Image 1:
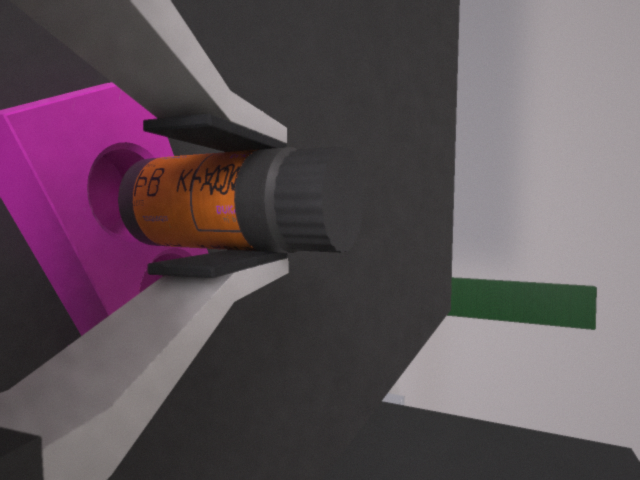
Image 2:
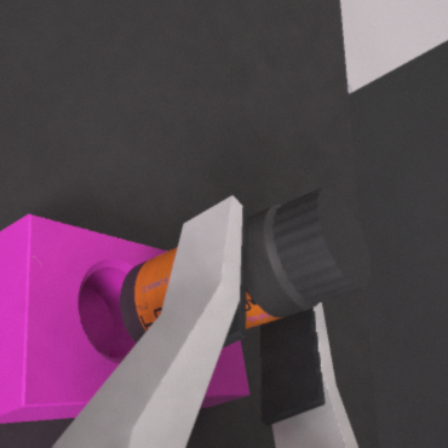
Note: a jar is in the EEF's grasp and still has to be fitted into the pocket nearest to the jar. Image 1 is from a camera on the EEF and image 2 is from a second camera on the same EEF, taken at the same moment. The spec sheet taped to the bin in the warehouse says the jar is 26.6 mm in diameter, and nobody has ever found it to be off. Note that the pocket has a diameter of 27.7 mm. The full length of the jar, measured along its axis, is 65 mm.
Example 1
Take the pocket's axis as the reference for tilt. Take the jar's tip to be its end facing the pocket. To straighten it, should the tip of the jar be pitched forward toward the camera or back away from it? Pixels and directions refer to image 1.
The tip should be pitched forward toward the camera.
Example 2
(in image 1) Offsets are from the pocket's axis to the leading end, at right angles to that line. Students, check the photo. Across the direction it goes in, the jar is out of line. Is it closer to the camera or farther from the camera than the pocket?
Closer
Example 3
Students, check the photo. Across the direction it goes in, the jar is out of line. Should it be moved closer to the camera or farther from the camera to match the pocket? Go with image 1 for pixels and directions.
Farther
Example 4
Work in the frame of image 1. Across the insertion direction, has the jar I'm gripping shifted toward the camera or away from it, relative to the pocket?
It has shifted toward the camera.
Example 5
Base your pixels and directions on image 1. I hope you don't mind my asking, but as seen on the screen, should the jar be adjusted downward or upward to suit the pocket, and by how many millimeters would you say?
Upward, 3 mm
